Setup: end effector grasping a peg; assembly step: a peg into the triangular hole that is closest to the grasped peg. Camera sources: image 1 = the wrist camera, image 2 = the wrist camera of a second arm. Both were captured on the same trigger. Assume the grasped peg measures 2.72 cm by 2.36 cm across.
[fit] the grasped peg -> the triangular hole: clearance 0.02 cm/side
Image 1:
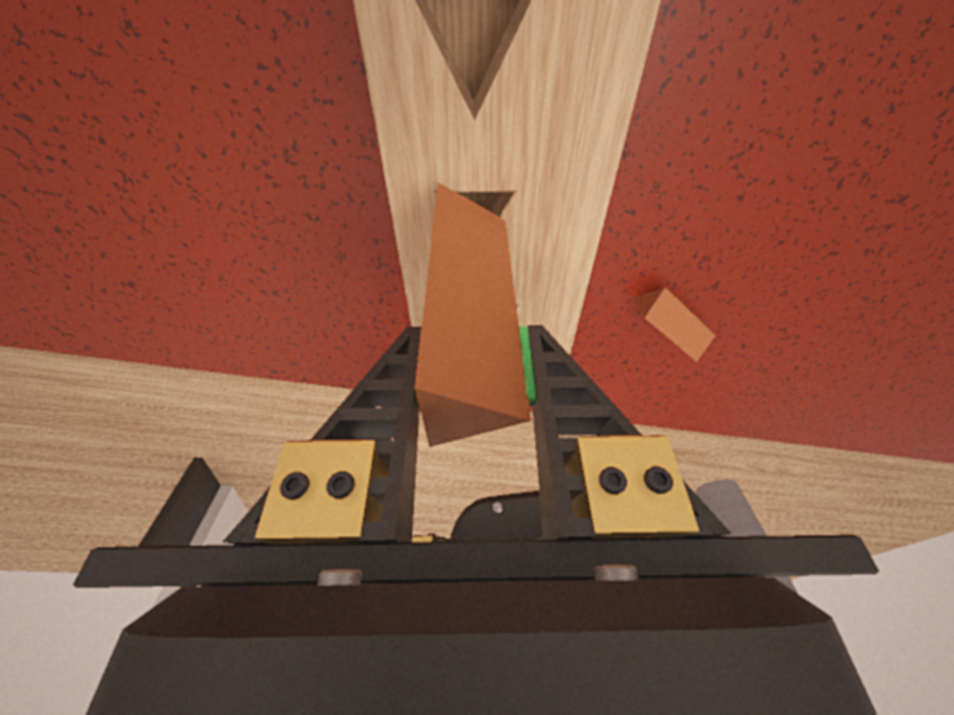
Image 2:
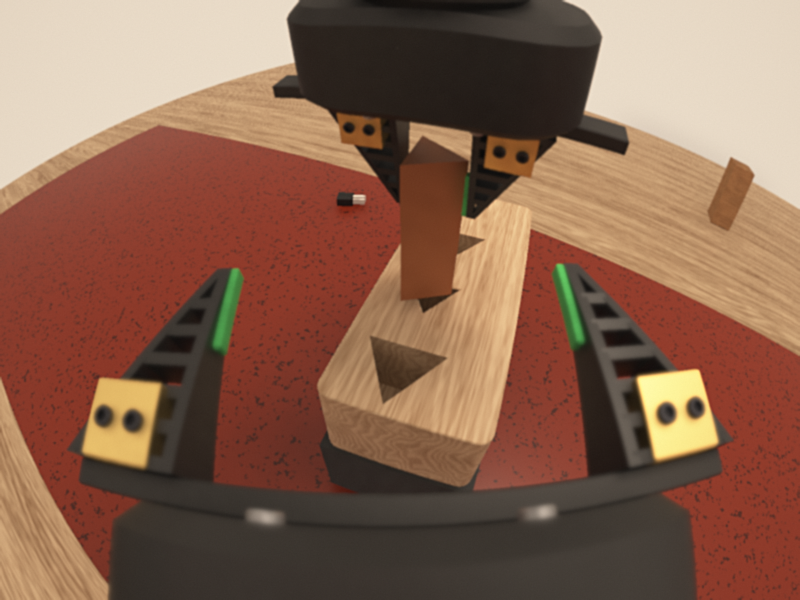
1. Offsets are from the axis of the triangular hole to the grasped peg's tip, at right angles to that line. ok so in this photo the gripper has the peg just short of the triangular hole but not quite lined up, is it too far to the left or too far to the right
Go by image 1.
too far to the left
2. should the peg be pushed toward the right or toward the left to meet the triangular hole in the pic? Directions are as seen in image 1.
toward the right
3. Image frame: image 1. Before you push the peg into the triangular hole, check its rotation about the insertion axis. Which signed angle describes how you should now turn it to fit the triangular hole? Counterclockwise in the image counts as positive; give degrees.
+31°
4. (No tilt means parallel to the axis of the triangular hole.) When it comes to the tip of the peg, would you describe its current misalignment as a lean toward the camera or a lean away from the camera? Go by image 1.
Toward
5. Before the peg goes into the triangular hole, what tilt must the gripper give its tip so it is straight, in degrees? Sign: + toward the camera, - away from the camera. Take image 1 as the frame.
-7°
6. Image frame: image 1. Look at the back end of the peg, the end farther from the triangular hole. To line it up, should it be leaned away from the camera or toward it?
Toward it
